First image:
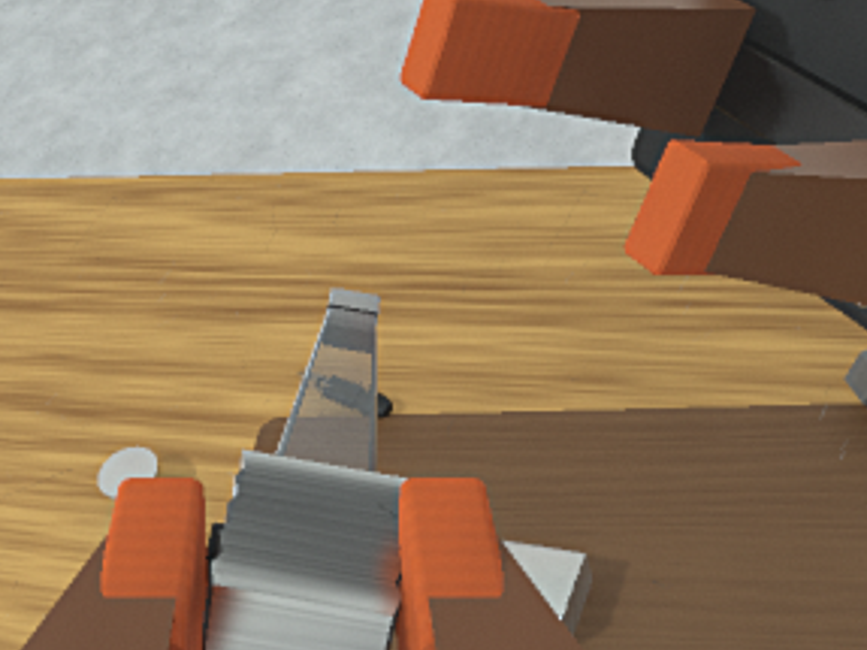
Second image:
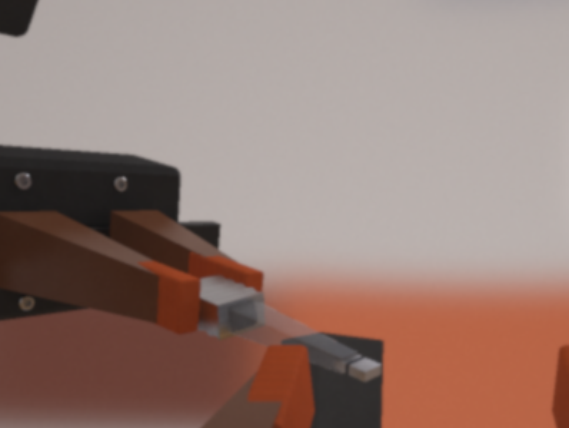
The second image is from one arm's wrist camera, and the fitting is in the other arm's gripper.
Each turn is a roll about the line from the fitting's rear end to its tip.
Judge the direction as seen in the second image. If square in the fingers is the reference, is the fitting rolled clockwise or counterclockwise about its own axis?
counterclockwise
